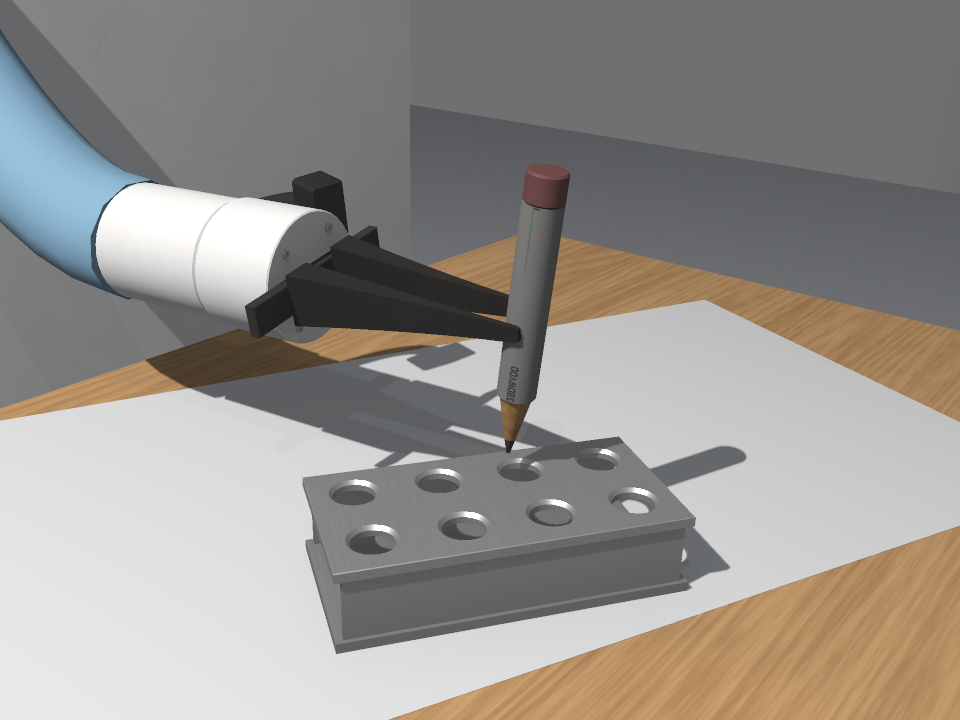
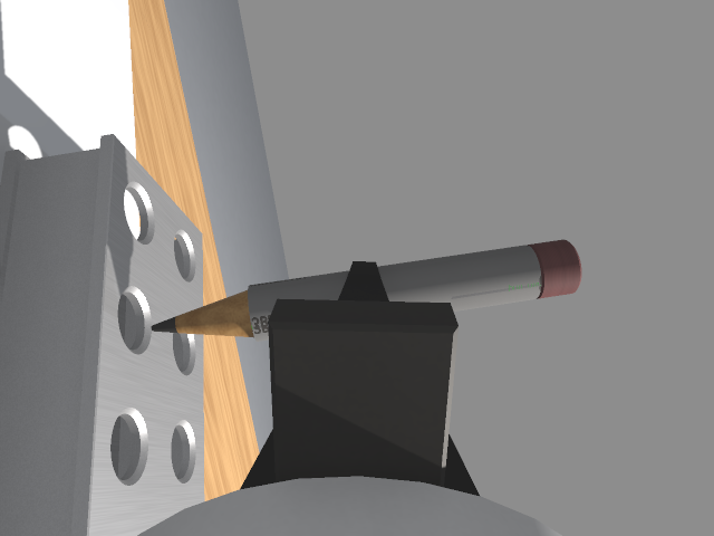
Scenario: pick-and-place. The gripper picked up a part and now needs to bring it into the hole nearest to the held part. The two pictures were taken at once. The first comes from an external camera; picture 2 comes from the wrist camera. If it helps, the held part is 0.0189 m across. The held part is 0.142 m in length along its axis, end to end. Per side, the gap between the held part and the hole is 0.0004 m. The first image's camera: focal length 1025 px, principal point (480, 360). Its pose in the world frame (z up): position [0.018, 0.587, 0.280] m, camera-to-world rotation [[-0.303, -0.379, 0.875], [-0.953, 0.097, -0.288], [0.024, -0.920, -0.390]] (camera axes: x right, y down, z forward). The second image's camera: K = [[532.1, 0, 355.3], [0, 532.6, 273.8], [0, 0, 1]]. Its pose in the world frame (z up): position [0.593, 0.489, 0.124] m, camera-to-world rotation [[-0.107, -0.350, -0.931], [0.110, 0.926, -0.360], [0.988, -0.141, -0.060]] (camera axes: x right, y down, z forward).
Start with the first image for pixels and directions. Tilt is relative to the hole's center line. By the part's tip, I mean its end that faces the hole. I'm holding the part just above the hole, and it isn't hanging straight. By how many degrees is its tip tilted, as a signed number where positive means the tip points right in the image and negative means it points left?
-5°

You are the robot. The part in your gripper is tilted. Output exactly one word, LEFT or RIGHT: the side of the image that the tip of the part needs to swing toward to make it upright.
RIGHT

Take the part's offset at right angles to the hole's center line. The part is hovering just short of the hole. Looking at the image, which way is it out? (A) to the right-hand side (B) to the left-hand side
B

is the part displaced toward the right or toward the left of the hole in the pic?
toward the left

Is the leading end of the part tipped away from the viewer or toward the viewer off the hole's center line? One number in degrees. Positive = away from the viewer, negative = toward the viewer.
5

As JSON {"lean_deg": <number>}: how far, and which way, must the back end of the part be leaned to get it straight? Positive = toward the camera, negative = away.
{"lean_deg": -5}

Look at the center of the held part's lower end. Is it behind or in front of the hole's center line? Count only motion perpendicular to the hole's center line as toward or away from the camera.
Behind
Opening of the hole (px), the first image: (520, 469)
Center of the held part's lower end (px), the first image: (508, 452)
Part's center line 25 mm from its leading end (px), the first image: (514, 408)
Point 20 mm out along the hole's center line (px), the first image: (522, 432)
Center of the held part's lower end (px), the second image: (152, 328)
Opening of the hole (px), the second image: (135, 320)
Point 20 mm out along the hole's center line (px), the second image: (192, 312)
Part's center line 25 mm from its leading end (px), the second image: (228, 316)
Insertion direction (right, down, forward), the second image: [-0.99, 0.14, 0.06]
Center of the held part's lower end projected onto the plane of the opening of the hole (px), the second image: (128, 331)
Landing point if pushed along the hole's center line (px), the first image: (507, 466)
